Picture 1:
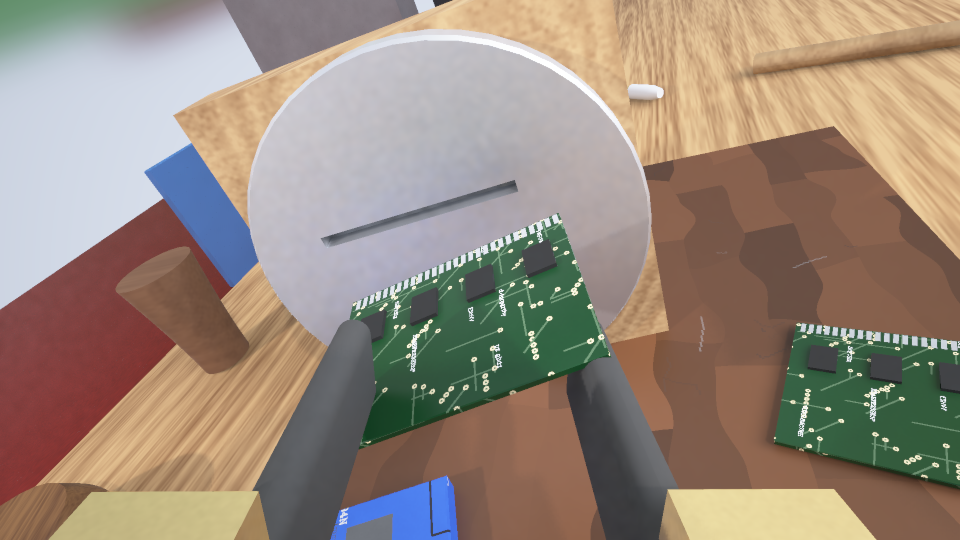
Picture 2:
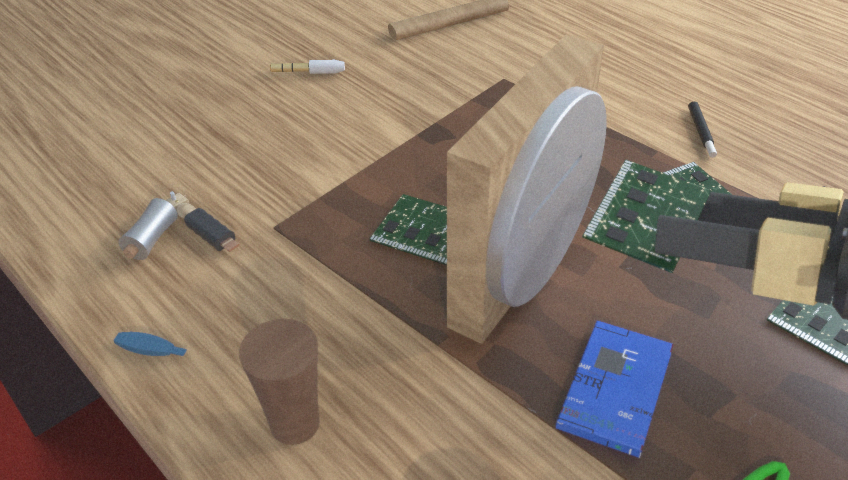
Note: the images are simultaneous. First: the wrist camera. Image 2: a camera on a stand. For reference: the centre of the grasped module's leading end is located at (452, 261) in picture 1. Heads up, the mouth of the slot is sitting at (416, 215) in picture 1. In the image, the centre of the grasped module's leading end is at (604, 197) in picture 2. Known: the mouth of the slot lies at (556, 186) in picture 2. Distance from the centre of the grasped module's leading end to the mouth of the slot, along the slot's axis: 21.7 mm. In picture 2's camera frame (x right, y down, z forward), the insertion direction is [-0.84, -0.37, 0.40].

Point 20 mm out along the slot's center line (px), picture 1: (405, 253)
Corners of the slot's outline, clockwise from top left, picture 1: (320, 238), (514, 179), (518, 191), (326, 248)
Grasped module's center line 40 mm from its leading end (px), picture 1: (454, 388)
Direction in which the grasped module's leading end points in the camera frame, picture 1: [-0.06, -0.59, 0.80]
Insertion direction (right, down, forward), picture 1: [0.03, -0.56, 0.83]
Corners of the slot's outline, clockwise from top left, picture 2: (582, 152), (581, 158), (528, 223), (529, 217)
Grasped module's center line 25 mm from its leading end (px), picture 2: (652, 215)
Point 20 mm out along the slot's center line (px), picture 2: (593, 200)
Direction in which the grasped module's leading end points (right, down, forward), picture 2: [-0.87, -0.37, 0.32]
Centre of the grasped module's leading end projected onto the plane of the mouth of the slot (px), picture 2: (565, 182)
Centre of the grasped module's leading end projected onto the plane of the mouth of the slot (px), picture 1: (457, 219)
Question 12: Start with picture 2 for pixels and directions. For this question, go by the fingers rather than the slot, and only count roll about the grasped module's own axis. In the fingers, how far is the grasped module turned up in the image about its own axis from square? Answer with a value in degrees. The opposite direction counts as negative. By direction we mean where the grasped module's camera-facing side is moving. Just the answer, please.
-26
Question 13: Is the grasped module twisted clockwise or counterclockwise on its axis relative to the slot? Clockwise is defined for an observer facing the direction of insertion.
Counterclockwise
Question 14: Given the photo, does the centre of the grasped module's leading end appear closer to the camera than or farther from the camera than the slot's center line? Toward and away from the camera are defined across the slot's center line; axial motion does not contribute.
Farther
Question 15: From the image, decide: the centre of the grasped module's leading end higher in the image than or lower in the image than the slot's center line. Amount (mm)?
Higher, 3 mm
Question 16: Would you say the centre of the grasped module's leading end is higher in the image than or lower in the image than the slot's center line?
Higher
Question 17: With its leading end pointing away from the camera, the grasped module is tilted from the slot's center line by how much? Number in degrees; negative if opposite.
-5
